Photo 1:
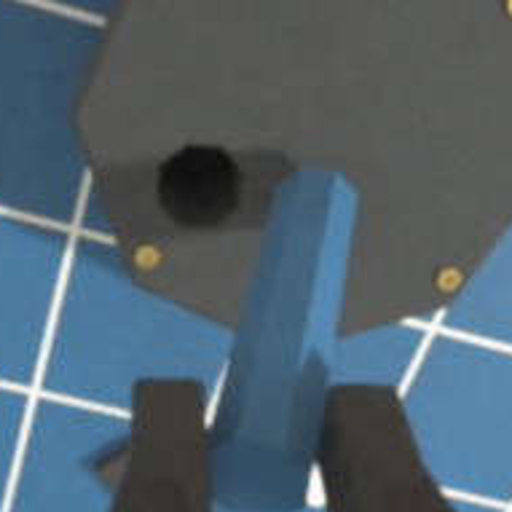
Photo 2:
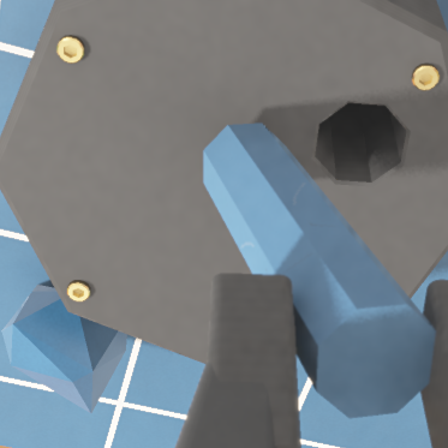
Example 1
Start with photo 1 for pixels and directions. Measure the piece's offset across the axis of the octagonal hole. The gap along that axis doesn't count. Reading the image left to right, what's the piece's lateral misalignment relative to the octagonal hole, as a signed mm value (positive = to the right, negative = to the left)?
+22.0 mm
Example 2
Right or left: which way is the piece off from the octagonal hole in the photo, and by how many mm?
Right, 22.0 mm
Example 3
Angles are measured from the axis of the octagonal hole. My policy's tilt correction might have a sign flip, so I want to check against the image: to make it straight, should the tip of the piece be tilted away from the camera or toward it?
The tip should be tilted away from the camera.
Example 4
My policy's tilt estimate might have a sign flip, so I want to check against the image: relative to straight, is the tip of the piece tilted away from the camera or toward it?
The tip is tilted toward the camera.
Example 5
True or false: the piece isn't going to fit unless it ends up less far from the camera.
True
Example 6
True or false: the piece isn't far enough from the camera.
False
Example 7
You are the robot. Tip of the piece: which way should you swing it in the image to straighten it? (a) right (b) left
b
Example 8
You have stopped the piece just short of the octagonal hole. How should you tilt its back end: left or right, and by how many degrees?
Right, 16°
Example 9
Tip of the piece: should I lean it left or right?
Left.
